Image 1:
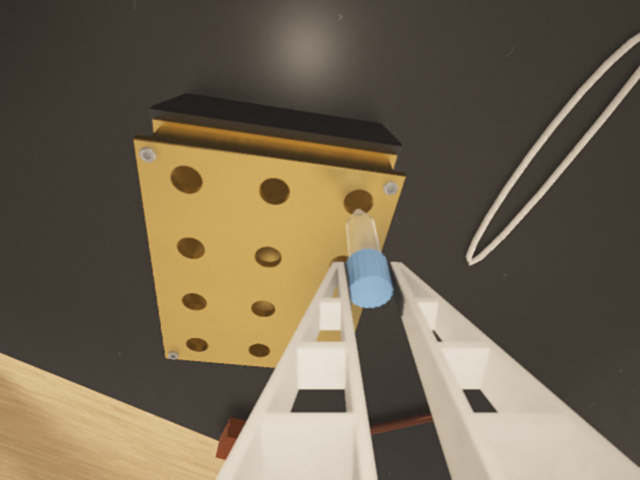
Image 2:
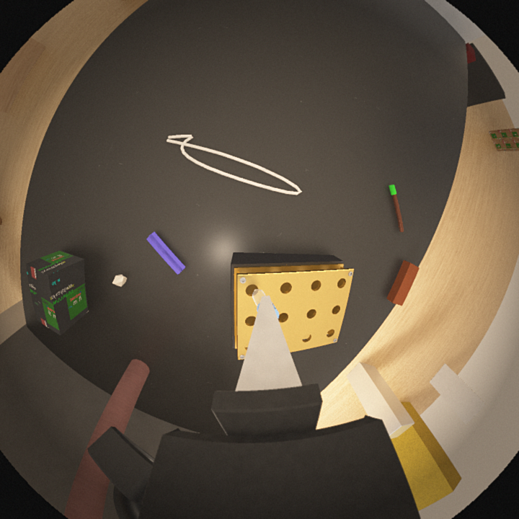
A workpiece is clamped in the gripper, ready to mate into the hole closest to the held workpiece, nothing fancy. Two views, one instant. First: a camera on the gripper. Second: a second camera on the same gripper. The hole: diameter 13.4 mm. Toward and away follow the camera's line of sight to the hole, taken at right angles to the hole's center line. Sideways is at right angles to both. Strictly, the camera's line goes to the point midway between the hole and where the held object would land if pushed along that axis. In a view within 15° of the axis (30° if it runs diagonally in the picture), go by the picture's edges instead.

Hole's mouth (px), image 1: (358, 202)
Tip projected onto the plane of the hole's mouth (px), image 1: (357, 209)
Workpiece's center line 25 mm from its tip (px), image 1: (363, 246)
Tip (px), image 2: (255, 290)
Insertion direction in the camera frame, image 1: [-0.01, -0.60, 0.80]
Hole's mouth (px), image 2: (252, 290)
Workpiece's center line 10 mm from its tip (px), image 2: (258, 294)
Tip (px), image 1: (358, 211)
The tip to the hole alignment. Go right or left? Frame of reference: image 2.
Left
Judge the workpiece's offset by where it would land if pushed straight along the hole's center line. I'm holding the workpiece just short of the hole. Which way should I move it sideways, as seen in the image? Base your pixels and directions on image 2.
Left.
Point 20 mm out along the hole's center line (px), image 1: (362, 229)
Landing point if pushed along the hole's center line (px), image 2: (255, 289)
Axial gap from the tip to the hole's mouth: 2.0 mm
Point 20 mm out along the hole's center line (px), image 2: (256, 299)
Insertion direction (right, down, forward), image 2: [-0.25, -0.27, 0.93]
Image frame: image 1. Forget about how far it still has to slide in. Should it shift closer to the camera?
Yes
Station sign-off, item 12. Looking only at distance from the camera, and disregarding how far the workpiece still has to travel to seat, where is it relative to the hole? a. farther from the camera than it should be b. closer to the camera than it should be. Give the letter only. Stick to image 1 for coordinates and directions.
a
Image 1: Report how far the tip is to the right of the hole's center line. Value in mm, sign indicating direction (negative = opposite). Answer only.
-0.8
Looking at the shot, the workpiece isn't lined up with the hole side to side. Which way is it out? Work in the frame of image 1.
Left
